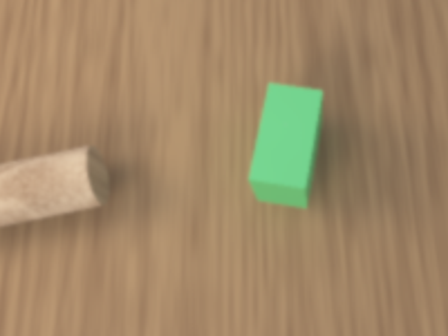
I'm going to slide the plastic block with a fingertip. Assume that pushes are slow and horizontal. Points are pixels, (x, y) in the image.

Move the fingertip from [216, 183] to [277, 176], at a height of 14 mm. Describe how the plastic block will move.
It slides, and turns counterclockwise by about 30° (seen from above).

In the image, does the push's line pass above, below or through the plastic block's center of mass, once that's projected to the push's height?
Below it
